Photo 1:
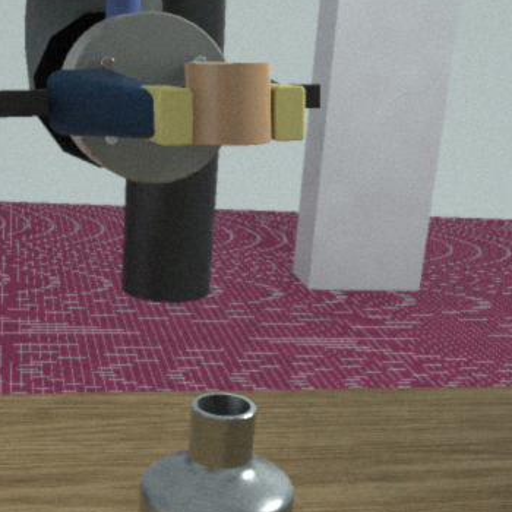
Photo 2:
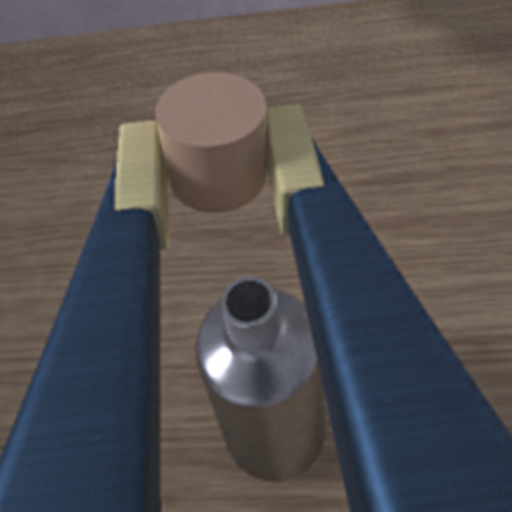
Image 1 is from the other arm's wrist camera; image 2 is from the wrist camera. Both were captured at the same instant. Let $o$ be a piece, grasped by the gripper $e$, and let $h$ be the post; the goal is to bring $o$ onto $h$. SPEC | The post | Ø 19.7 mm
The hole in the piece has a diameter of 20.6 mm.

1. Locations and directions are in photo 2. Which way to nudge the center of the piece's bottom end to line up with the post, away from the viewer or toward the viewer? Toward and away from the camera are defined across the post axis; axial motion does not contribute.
Away

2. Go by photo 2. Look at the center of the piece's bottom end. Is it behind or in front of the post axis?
In front

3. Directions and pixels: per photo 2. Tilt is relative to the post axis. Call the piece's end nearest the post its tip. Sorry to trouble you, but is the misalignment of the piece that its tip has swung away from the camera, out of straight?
Yes

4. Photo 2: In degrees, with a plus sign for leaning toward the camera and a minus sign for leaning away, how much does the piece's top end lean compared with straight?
+5°
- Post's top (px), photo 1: (223, 404)
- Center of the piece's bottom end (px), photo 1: (229, 141)
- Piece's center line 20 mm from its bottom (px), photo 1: (228, 69)
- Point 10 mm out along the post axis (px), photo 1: (226, 373)
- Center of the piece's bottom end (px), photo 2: (217, 173)
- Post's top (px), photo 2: (248, 300)
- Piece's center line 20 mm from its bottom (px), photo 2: (211, 113)
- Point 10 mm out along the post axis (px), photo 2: (244, 283)
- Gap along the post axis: 76.3 mm
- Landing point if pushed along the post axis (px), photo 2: (253, 337)
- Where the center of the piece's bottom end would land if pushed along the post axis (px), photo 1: (211, 387)
